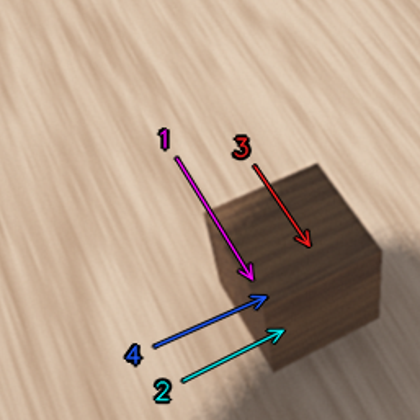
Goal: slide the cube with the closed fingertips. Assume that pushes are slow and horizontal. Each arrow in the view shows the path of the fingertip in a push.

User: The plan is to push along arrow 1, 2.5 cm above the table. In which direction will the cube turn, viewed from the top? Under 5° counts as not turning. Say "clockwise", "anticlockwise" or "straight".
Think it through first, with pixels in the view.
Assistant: The push goes from [176, 158] to [251, 278].
In the view, it goes mostly down.
The center of mass is at [295, 267]. Projected to the push's height, it's at [294, 261].
The push's line passes left of the center of mass.
Pushing down, left of the center of mass, turns it counterclockwise.
Answer: anticlockwise
